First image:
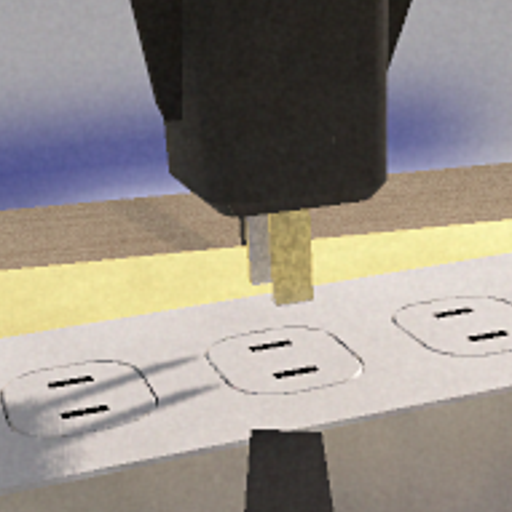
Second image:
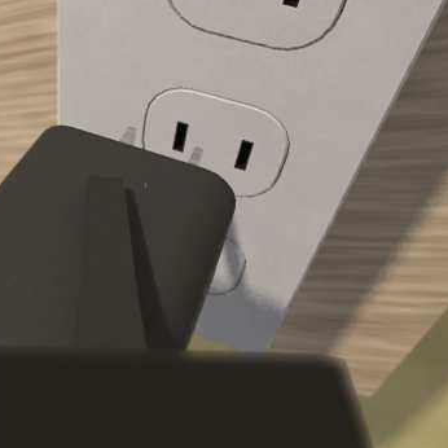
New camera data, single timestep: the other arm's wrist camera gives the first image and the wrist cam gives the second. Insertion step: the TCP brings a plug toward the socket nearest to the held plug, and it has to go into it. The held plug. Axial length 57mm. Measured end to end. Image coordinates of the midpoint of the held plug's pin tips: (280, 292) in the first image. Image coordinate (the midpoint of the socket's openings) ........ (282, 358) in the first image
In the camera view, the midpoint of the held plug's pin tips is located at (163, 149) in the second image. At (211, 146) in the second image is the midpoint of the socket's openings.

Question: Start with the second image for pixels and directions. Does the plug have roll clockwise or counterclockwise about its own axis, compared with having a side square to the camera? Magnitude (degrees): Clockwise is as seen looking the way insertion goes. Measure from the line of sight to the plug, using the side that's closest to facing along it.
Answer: counterclockwise, 15 degrees
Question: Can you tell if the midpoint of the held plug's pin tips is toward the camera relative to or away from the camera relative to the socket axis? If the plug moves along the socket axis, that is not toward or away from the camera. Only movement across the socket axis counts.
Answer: toward
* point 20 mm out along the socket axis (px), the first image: (275, 233)
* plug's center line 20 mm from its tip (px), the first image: (273, 164)
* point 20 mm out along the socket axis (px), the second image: (182, 214)
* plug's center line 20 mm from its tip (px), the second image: (124, 220)
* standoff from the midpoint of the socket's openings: 8 mm
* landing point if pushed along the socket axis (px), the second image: (176, 124)
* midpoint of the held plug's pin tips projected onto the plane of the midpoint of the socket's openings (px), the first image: (283, 341)
